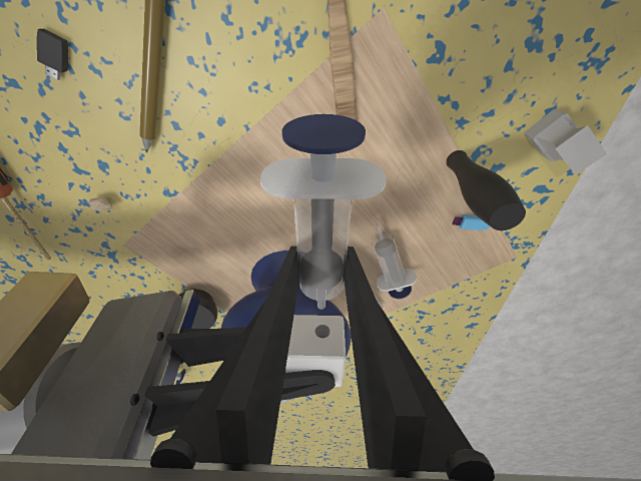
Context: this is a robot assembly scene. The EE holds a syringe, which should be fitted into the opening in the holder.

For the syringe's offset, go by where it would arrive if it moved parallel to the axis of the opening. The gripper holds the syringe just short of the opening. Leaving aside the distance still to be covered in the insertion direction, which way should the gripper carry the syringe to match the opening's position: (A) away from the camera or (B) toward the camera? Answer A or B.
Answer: B
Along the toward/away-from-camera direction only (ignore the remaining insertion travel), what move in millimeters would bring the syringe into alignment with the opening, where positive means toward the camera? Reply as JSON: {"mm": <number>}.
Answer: {"mm": 7}
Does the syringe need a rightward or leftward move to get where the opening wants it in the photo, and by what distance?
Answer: Rightward, 1 mm
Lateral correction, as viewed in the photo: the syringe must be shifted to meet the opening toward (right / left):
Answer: Right
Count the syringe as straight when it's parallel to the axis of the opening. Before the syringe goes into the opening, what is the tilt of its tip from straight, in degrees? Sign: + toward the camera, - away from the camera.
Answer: -4°
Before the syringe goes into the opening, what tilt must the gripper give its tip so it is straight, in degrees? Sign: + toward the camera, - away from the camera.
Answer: +4°
